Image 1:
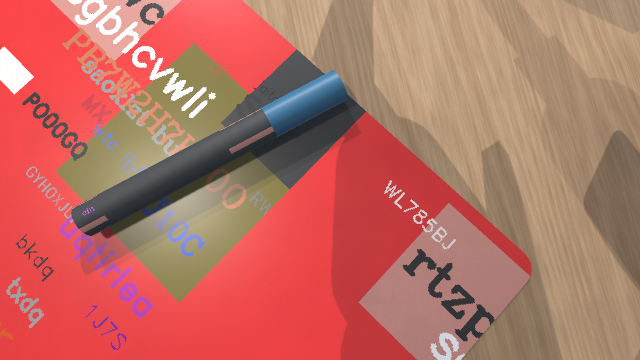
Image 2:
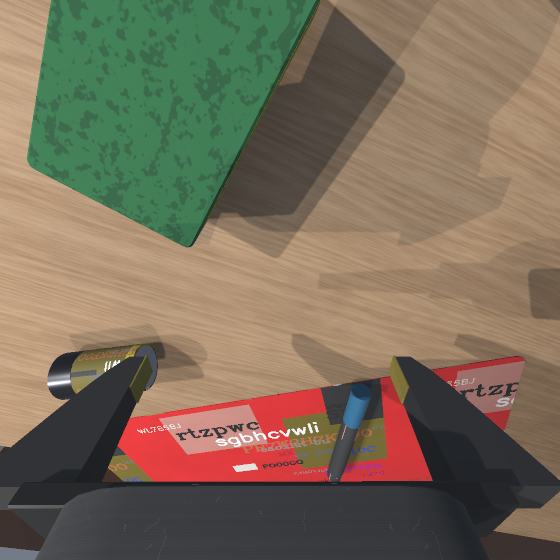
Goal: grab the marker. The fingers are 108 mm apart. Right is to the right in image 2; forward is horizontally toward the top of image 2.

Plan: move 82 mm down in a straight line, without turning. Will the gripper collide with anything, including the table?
Yes
